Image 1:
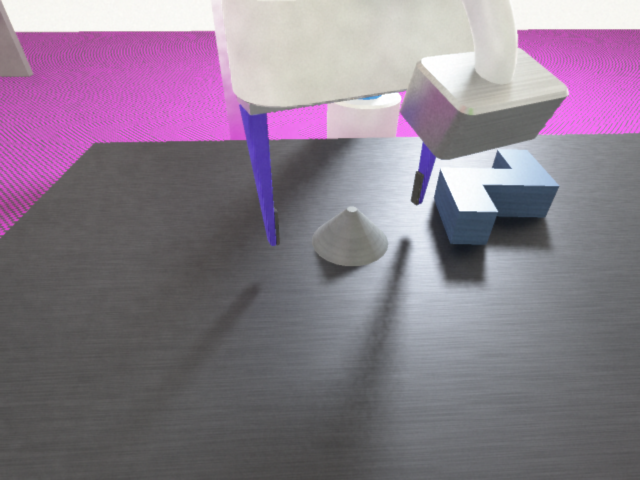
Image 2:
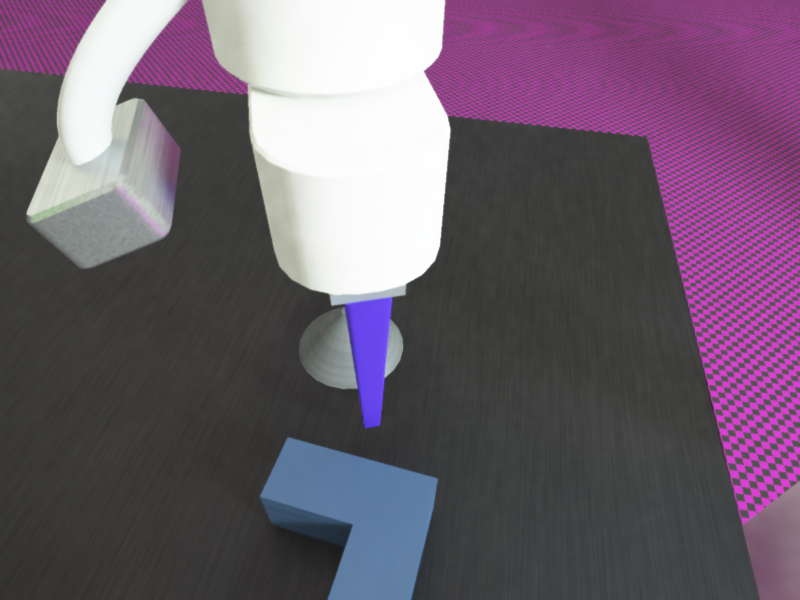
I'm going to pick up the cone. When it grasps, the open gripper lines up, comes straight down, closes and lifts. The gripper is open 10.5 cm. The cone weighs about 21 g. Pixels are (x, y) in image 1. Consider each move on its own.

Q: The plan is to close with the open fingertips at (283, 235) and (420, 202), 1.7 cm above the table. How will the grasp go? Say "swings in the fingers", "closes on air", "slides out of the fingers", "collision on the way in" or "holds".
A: slides out of the fingers

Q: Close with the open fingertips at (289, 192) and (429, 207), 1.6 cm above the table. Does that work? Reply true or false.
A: false
